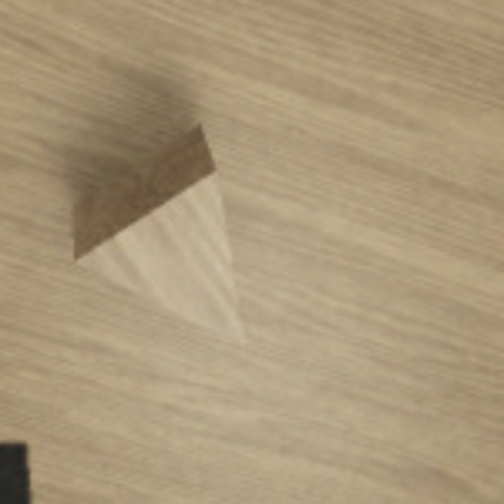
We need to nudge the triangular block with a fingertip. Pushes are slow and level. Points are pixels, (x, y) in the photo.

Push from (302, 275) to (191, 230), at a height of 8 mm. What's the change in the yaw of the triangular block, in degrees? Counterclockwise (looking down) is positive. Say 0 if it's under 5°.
-12
